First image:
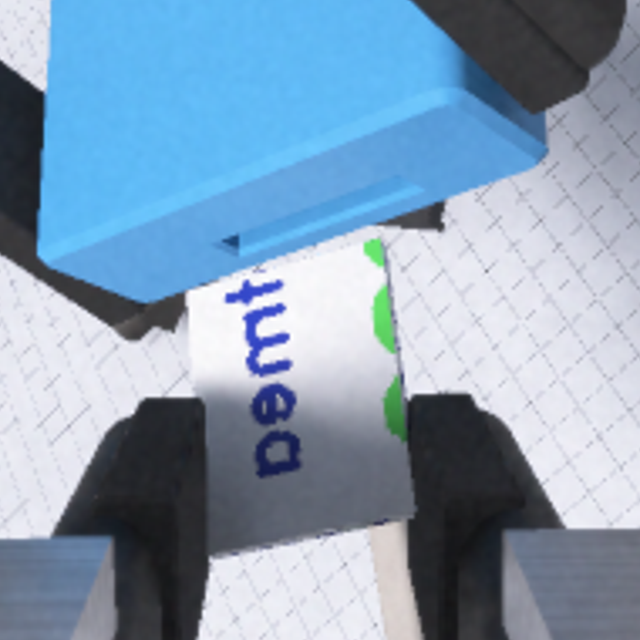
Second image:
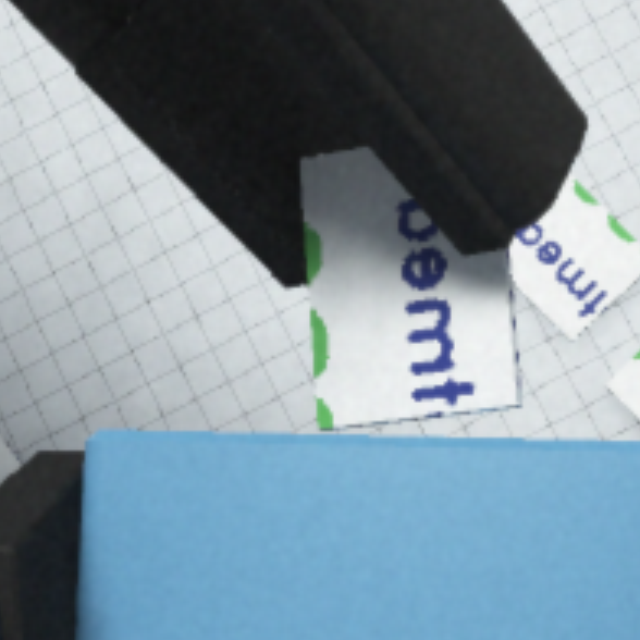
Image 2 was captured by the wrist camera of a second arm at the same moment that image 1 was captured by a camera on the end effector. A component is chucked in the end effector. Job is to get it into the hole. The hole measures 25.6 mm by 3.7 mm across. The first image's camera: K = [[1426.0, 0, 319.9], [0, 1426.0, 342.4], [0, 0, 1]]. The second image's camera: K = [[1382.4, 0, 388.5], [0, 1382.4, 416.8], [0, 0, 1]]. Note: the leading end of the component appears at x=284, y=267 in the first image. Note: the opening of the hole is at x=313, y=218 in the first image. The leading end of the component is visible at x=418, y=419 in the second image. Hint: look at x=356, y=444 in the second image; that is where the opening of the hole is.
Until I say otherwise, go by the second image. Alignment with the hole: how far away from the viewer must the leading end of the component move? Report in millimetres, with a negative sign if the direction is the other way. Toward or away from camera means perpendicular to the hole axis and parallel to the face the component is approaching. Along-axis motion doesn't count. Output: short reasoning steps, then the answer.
The second image: leading end at x=418, y=419, hole at x=356, y=444
The first image: leading end at x=284, y=267, hole at x=313, y=218
Let g be the gap along the axis, d the offset away from the second image's camera, and s the offset to the right in the second image
s ≈ 6.7 mm
In the second image it looks 3.0 mm out along the axis: 1.0 g - 0.08 d = 3.0
In the first image it looks -3.4 mm across the axis (right is positive): 0.71 d - 0.7 s = -3.4
Solving: g = 3.1 mm, d = 1.8 mm
Answer: -1.8
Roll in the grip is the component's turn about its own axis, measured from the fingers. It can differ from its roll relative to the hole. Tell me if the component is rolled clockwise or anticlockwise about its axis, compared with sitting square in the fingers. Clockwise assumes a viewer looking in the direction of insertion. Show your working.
Across its leading end, its midline runs from x=322, y=430 to x=520, y=406
Square in the fingers, that would run from x=345, y=432 to x=498, y=404
So it's rolled about 22° anticlockwise
Answer: anticlockwise
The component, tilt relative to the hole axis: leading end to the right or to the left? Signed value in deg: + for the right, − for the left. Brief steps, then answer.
Leading end at x=418, y=419
20 mm back along its center line: x=404, y=244
If it were straight, that would be at x=423, y=243
The difference has a component of 18.5 px to the left
At about 8.82 px/mm, that's 18.5 / 8.82 = 2.1 mm
Its rear end leans asin(2.1 / 20) = 6° that way, so its leading end points to the right
Answer: 6
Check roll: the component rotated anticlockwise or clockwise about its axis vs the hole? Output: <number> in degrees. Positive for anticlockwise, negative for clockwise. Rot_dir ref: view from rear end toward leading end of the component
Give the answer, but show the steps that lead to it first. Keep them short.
Across its leading end, its midline runs from x=322, y=430 to x=520, y=406
Matched to the hole, that would run from x=312, y=428 to x=525, y=410
So it's rolled about 17° clockwise
Answer: -17
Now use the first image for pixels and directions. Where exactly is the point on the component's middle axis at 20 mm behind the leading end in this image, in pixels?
x=300, y=430
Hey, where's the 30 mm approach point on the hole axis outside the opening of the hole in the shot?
x=318, y=481
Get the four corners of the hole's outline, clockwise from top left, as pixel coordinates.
x=217, y=244, x=396, y=178, x=417, y=190, x=239, y=254
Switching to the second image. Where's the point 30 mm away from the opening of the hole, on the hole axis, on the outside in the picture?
x=365, y=178
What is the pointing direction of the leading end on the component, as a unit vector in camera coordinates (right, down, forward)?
[0.07, 0.99, -0.11]
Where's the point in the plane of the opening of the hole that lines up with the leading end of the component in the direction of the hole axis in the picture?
x=417, y=447
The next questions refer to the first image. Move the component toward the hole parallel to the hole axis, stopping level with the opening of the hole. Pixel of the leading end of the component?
x=284, y=242
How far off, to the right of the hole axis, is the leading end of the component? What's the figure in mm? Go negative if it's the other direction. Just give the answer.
-3.3
